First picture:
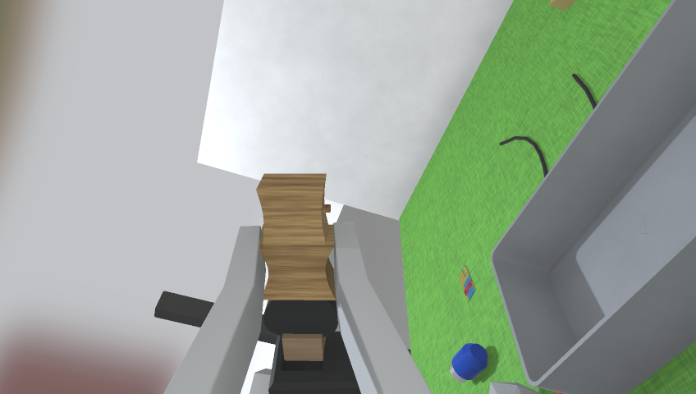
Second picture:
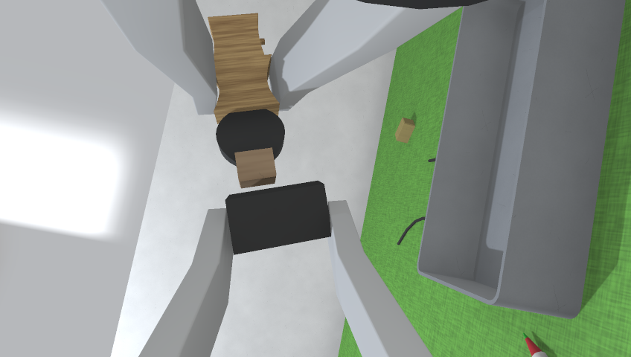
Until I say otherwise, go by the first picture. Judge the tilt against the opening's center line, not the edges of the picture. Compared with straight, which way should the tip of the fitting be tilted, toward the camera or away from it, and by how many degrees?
Away from the camera, 7°

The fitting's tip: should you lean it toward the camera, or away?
away

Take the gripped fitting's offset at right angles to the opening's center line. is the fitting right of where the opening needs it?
yes

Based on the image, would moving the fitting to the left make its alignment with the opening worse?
No

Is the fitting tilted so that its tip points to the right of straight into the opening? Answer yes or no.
no

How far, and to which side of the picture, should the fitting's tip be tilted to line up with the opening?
3° to the right

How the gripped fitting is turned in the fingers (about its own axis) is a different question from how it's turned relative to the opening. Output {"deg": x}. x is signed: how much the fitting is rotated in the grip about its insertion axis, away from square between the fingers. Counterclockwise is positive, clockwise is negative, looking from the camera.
{"deg": -7}

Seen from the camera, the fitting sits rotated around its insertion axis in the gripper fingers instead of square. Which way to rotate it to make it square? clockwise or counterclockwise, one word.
counterclockwise
